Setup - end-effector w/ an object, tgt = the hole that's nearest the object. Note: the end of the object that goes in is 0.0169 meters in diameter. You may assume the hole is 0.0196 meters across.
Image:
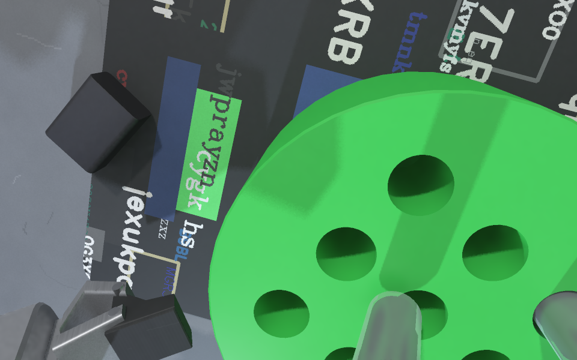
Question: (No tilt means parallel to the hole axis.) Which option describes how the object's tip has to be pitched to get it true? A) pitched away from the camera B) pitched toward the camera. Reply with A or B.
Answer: B
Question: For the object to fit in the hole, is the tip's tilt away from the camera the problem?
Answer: Yes
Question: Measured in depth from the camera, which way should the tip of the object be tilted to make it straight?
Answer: Toward the camera
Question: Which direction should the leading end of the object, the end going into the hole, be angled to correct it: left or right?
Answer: left
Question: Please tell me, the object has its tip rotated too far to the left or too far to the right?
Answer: Too far to the right.
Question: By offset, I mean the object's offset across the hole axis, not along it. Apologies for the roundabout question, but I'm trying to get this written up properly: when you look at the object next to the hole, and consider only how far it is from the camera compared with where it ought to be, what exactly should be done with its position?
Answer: Move it farther from the camera
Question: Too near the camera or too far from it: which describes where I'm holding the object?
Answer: Too near the camera.
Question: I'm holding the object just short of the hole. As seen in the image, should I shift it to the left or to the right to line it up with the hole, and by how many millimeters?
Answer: To the right, 7.2 mm
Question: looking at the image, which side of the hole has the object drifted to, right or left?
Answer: left
